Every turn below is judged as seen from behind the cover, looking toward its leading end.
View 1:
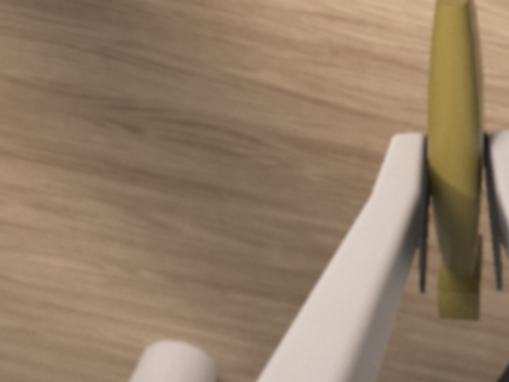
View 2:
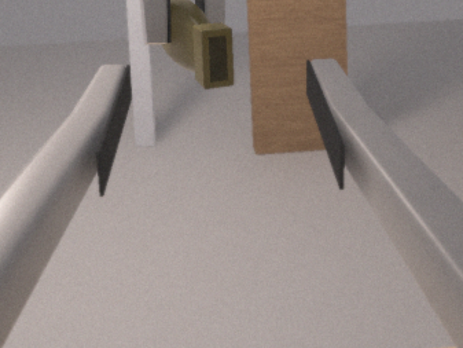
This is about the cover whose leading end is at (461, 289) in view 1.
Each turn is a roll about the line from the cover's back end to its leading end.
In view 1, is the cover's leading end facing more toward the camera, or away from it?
Away
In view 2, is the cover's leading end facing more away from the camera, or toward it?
Toward
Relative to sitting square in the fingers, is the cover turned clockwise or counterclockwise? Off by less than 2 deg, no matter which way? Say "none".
Clockwise
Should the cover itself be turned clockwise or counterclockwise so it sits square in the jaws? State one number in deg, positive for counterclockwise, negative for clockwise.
6
